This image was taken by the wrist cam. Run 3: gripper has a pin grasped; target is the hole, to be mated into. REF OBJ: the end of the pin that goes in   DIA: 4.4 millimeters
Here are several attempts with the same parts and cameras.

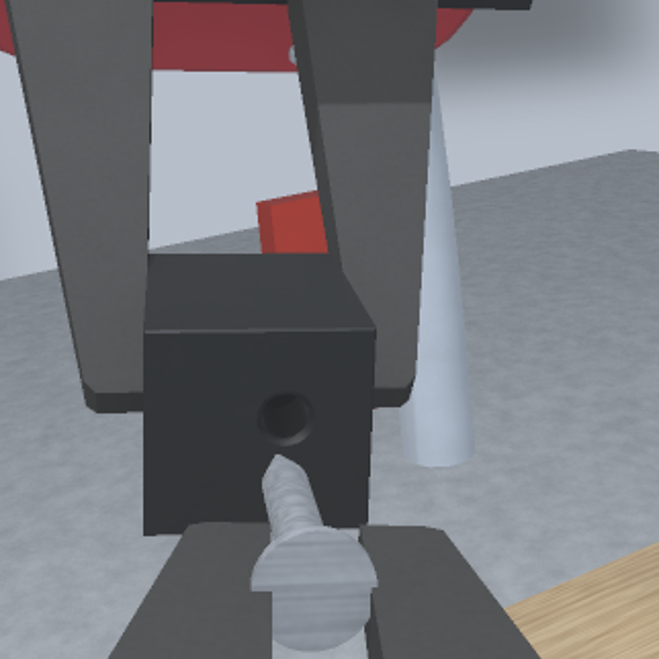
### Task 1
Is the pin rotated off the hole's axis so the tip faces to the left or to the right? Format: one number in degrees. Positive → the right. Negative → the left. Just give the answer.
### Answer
-1
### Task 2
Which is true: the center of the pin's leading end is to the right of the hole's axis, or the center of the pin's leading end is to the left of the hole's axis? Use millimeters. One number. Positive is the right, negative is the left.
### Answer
-1.8

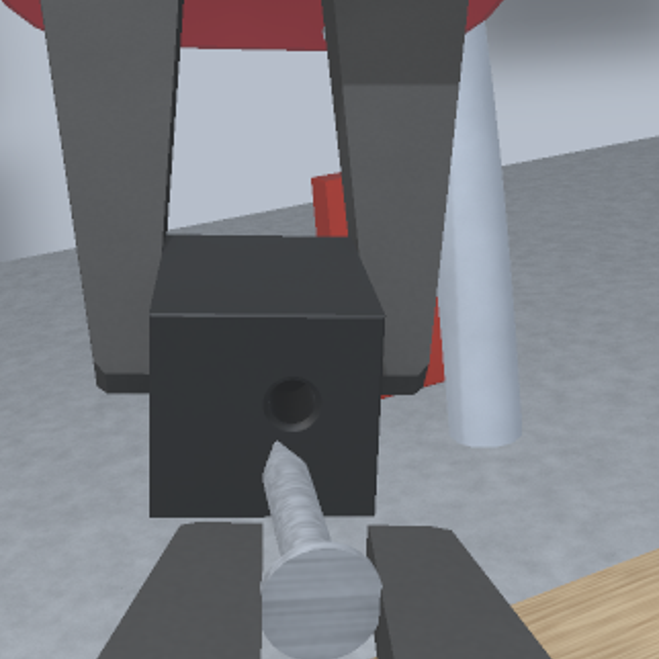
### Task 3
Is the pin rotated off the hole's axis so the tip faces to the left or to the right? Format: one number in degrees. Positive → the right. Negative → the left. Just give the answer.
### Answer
-5
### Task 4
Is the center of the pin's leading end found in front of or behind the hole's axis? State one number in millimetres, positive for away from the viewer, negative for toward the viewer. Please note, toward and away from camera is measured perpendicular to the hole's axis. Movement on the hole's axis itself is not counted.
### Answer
0.4
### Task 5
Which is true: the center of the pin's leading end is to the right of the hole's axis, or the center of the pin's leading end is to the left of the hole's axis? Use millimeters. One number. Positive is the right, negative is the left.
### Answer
-2.1

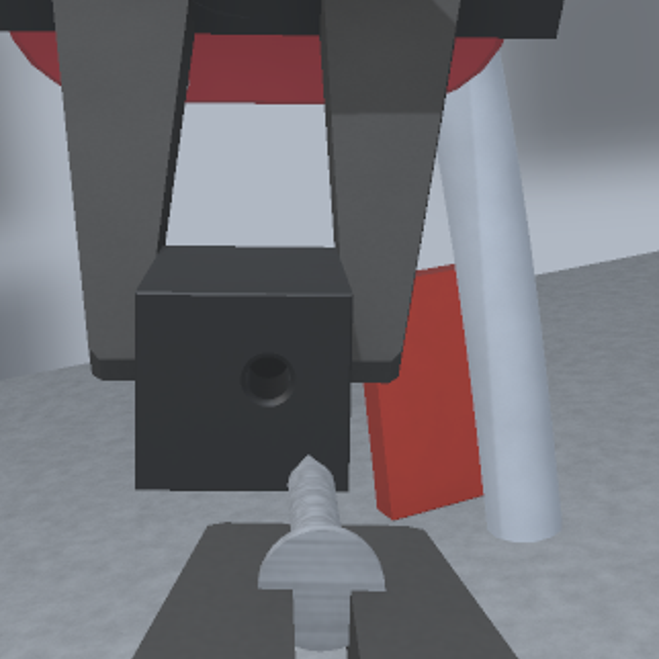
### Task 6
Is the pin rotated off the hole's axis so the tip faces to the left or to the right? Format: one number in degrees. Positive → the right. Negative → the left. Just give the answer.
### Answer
0
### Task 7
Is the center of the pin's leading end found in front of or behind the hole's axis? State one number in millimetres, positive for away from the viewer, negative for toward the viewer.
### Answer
3.5
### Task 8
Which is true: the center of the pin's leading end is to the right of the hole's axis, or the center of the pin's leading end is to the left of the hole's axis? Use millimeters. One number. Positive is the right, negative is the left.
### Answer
3.9

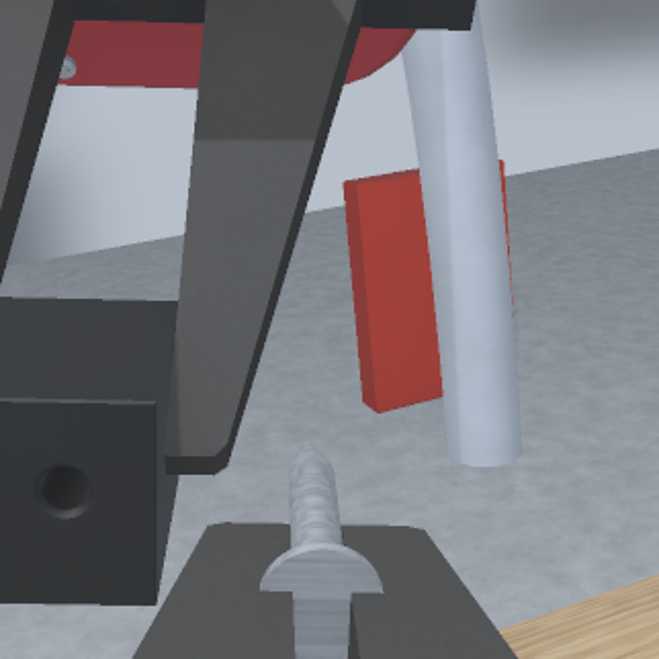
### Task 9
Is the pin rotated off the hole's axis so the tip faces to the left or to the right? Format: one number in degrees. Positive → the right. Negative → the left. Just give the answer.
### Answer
0
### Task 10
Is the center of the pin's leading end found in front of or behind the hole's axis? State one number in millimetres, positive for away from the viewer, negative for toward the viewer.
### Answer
-10.9
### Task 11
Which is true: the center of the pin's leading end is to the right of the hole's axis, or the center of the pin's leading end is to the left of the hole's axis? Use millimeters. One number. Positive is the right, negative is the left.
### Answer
23.9

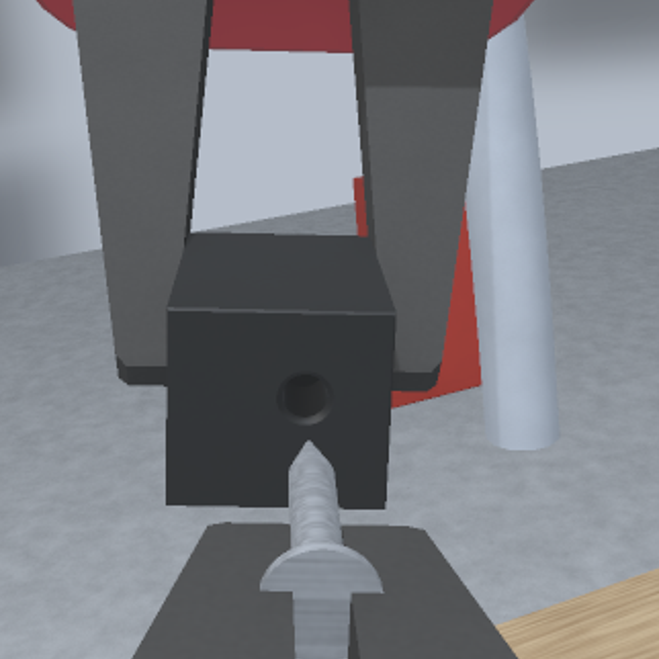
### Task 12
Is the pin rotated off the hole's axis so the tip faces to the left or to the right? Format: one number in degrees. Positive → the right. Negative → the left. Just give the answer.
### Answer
0
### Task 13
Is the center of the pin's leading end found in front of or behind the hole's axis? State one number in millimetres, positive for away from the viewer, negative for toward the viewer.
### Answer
0.0
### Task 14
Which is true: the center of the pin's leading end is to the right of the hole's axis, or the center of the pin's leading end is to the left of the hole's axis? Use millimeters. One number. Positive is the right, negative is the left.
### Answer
0.0
